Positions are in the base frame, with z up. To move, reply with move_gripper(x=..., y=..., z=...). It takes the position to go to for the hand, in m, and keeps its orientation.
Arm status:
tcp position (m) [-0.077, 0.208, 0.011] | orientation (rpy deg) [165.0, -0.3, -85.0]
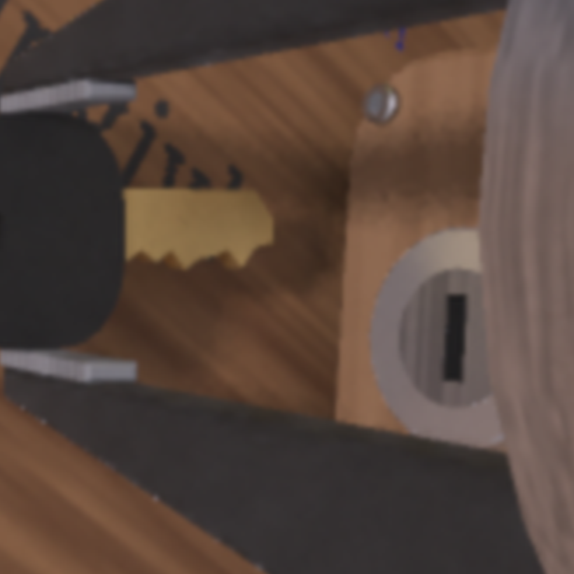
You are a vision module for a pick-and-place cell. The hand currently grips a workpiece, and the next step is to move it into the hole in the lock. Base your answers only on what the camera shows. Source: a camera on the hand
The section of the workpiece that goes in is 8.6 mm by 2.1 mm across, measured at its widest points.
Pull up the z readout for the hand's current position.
0.011

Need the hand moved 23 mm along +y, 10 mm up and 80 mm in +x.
move_gripper(x=0.003, y=0.231, z=0.021)
